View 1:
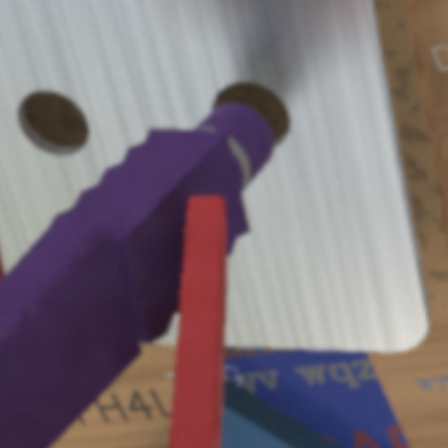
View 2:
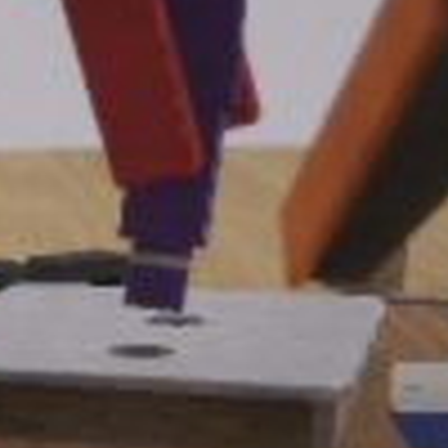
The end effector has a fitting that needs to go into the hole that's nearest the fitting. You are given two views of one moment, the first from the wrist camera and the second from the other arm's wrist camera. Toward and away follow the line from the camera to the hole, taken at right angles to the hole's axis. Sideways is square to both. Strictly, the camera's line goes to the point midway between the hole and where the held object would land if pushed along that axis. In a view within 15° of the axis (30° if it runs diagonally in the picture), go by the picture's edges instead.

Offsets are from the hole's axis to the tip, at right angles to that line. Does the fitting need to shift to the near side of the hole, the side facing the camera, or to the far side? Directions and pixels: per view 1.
far

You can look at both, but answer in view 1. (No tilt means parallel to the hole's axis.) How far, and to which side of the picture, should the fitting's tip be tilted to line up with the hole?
12° to the left

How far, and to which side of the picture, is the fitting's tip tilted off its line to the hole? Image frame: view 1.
12° to the right
